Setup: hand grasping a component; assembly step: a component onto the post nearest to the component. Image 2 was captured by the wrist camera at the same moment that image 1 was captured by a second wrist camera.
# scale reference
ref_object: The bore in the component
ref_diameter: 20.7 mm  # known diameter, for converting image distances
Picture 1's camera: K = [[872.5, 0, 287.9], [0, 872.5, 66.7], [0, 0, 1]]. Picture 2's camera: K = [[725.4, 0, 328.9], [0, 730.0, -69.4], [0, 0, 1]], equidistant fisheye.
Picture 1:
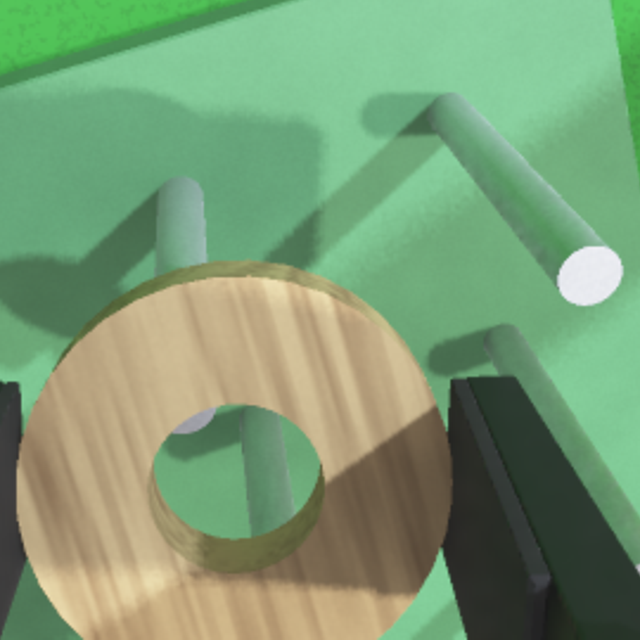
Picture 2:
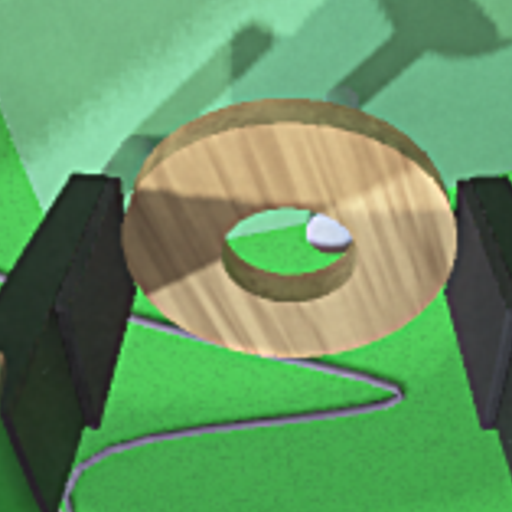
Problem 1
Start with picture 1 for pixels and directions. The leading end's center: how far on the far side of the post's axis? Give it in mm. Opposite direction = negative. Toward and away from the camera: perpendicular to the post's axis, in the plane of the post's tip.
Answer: +4.1
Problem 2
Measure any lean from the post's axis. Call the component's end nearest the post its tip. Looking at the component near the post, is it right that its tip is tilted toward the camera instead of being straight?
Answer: No
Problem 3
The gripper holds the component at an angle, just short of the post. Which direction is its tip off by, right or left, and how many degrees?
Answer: Right, 4 degrees
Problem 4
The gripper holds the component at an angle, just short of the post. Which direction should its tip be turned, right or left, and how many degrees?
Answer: Left, 4 degrees
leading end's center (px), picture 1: (237, 459)
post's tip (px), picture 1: (182, 405)
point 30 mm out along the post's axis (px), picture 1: (185, 612)
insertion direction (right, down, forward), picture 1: [-0.12, -0.29, 0.95]
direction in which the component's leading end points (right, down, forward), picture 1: [-0.04, -0.09, 1.00]
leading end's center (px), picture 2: (289, 230)
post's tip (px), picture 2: (332, 233)
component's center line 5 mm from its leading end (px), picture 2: (289, 251)
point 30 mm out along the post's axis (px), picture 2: (324, 347)
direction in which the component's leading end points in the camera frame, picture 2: [-0.04, -0.34, 0.94]
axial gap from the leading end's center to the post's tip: 5.8 mm
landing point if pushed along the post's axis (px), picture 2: (292, 212)
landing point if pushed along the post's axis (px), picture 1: (234, 427)
